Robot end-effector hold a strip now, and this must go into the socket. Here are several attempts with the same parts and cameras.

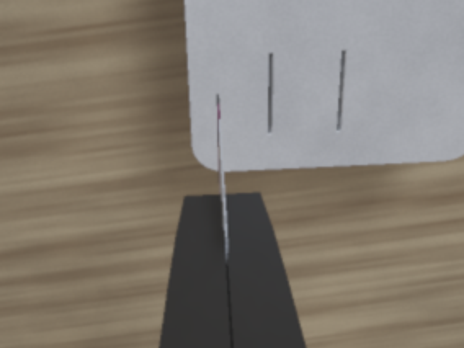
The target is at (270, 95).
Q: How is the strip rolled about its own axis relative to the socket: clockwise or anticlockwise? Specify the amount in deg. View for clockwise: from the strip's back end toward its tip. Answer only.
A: 1° clockwise
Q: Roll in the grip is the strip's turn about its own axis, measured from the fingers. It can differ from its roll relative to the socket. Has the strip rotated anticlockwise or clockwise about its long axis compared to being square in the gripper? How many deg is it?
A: 1° clockwise
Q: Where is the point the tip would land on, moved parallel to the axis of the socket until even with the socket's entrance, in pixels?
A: (216, 92)
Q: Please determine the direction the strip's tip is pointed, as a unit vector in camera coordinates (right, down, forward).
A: [-0.06, -0.42, 0.90]

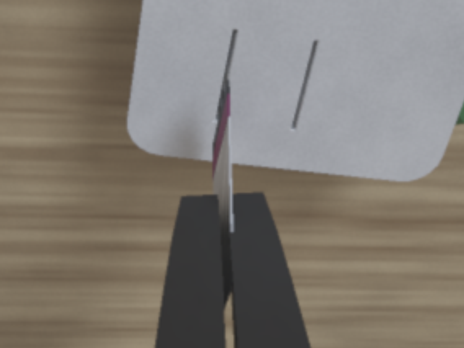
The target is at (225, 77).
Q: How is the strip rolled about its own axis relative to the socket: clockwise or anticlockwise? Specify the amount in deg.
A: 2° anticlockwise
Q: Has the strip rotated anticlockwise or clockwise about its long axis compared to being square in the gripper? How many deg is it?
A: 8° clockwise
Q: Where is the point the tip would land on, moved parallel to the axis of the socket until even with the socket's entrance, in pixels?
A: (219, 97)
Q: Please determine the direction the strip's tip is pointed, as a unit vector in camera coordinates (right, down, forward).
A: [-0.03, -0.70, 0.71]

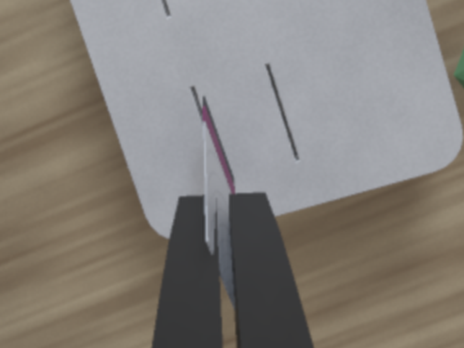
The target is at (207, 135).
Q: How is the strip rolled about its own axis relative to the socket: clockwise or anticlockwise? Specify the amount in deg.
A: 2° clockwise
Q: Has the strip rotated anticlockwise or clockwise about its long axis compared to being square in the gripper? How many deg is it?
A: 15° anticlockwise
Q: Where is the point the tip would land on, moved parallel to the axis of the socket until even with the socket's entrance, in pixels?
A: (220, 131)
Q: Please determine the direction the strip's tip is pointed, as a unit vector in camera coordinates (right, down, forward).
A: [-0.06, -0.43, 0.90]

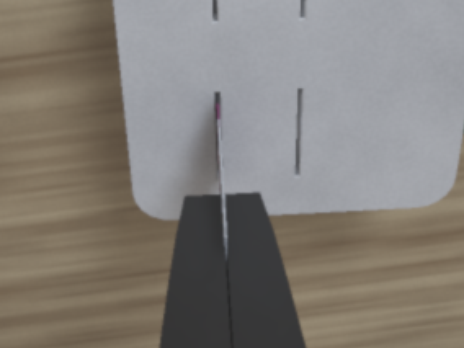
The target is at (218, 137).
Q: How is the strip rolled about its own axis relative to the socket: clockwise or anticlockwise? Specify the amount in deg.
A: 0°
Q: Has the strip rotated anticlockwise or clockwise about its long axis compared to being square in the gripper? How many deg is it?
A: 0°
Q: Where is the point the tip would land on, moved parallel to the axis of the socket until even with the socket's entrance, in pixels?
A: (218, 137)
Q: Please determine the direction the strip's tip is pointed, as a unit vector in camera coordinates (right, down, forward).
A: [-0.06, -0.43, 0.90]

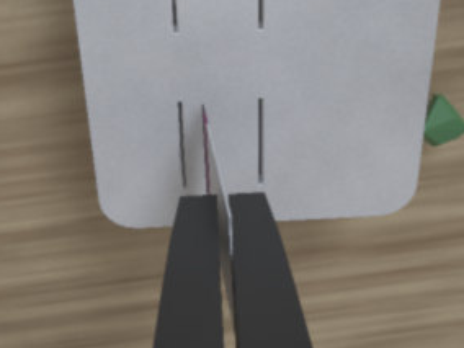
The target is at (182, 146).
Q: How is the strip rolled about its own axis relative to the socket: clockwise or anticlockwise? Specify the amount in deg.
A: 0°
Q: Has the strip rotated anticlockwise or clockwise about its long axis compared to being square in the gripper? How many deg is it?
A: 1° anticlockwise
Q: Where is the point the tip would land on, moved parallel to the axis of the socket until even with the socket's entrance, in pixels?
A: (205, 144)
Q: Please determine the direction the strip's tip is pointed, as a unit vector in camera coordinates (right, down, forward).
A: [-0.15, -0.29, 0.94]

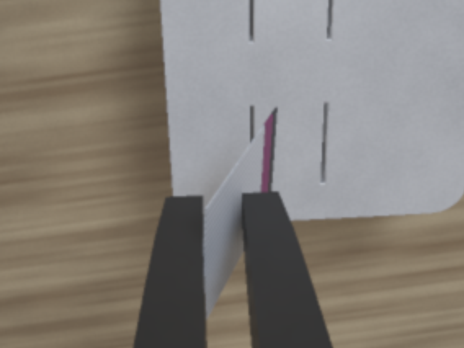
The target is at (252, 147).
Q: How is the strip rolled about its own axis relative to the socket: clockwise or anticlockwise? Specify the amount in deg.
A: 3° clockwise
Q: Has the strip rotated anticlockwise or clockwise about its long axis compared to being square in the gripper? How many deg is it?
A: 4° clockwise
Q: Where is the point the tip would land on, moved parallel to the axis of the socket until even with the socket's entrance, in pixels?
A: (267, 121)
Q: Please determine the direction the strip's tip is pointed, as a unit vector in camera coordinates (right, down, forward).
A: [0.33, -0.26, 0.91]

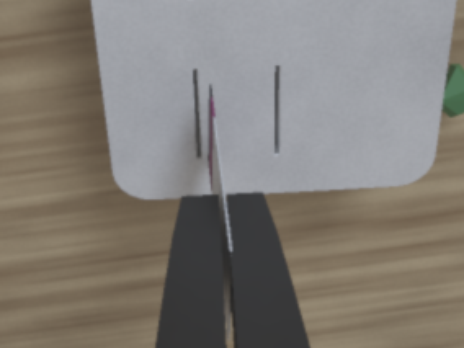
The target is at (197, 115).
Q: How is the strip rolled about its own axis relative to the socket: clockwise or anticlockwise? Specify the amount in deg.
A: 2° clockwise
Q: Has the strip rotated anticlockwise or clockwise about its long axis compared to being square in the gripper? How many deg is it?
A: 2° clockwise
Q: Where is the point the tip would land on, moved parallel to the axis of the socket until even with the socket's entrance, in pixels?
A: (209, 115)
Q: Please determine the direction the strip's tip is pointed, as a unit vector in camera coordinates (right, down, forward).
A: [-0.12, -0.59, 0.80]

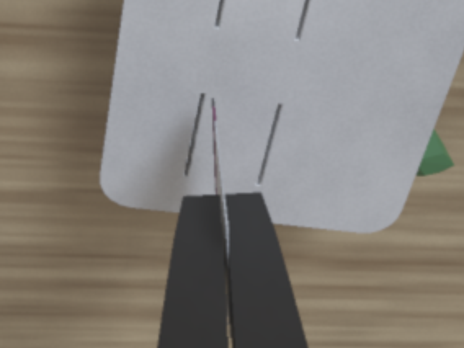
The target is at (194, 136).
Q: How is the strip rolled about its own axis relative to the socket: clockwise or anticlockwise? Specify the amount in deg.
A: 12° anticlockwise
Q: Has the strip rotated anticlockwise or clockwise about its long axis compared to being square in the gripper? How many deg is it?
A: 0°
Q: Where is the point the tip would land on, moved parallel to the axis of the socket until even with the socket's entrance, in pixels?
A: (213, 127)
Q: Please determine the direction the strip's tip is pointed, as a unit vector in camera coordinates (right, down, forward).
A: [-0.09, -0.37, 0.92]
